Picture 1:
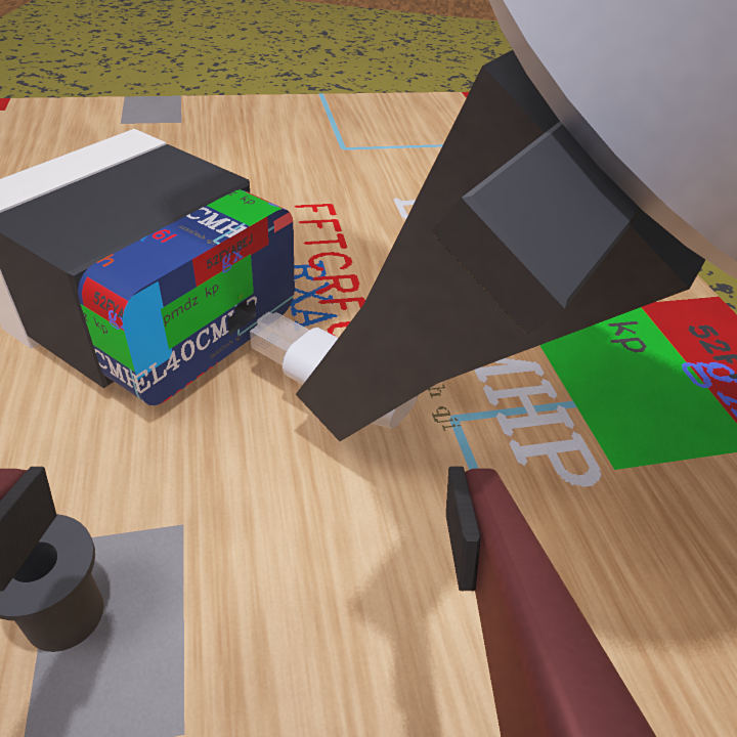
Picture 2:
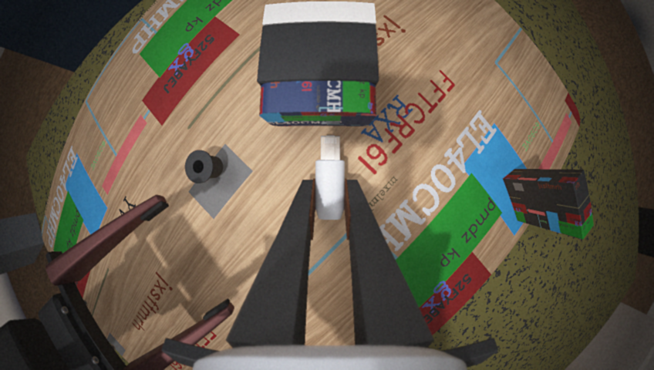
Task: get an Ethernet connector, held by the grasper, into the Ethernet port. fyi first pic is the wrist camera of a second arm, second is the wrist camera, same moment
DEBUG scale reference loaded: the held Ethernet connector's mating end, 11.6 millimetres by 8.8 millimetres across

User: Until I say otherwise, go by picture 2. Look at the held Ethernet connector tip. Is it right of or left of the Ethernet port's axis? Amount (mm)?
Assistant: 0 mm
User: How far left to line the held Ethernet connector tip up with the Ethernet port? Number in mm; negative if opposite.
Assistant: 0
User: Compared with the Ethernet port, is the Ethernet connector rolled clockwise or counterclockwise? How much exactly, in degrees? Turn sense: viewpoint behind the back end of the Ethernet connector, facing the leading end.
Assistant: 0 deg
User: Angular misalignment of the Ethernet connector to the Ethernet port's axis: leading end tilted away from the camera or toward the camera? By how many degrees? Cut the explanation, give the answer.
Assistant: 0 deg
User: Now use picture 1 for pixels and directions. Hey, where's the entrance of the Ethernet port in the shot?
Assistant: (242, 317)
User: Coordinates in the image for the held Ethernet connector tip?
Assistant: (263, 329)
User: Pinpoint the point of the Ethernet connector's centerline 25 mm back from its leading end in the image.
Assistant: (328, 365)
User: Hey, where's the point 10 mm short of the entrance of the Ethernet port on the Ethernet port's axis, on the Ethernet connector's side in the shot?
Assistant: (266, 331)
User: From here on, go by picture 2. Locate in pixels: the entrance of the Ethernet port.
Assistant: (330, 122)
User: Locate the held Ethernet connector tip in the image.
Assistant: (330, 136)
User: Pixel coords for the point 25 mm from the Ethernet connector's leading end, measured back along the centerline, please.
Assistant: (330, 176)
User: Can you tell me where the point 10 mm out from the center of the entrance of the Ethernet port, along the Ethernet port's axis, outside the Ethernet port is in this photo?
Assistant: (330, 138)
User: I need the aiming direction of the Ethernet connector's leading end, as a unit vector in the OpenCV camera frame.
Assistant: [0.01, -1.00, -0.06]
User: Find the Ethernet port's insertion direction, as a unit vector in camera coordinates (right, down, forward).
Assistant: [0.01, -1.00, -0.06]
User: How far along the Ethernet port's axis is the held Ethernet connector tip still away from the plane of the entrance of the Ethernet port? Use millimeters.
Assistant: 9 mm
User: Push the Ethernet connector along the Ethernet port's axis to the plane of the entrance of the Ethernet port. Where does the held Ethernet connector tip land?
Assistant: (330, 122)
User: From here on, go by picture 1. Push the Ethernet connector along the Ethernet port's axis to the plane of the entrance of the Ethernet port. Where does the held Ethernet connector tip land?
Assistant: (241, 317)
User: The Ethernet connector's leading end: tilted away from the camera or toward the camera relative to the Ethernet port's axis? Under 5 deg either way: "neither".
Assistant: neither
